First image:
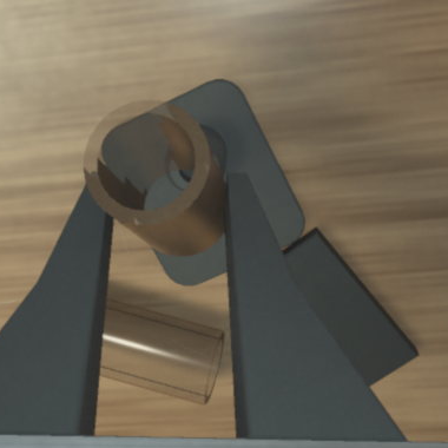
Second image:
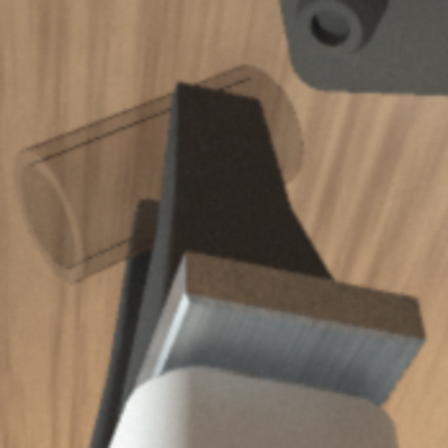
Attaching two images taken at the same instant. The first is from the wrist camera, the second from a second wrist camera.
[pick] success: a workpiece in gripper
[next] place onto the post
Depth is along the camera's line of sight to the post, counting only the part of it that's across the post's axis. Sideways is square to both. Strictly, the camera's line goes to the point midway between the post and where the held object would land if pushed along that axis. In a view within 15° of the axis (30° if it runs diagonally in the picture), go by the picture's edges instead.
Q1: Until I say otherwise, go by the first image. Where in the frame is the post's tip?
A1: x=194, y=168
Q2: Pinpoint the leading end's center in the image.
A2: x=182, y=207
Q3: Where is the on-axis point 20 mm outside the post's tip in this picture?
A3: x=189, y=192
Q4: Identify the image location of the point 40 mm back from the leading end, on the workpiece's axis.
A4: x=149, y=166
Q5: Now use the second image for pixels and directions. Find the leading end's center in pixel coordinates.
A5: x=262, y=124
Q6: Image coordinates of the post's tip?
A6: x=329, y=28
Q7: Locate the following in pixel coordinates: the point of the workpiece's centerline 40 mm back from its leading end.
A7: x=69, y=207
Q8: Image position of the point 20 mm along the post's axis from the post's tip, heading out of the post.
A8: x=299, y=80
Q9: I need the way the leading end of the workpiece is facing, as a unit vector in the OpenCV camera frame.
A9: [0.82, -0.32, 0.48]
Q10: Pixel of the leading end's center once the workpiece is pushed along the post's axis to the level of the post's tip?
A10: x=320, y=28
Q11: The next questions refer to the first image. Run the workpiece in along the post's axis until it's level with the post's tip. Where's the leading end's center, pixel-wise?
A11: x=191, y=162
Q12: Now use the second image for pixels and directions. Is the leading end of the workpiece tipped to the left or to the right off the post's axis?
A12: Right
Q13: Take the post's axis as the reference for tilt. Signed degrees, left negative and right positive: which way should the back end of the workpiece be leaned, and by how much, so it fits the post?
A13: +29°
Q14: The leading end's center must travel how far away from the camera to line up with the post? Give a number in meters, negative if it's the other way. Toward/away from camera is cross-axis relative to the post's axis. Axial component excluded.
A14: -0.001
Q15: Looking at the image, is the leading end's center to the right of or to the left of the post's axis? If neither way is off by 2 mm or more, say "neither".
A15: neither
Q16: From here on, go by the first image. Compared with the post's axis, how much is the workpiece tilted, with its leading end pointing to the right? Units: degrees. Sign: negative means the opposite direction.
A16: 10
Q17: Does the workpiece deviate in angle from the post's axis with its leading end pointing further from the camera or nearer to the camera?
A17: Further
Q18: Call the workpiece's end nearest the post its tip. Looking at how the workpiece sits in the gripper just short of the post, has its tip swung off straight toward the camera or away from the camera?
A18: Its tip has swung 29° away from the camera.
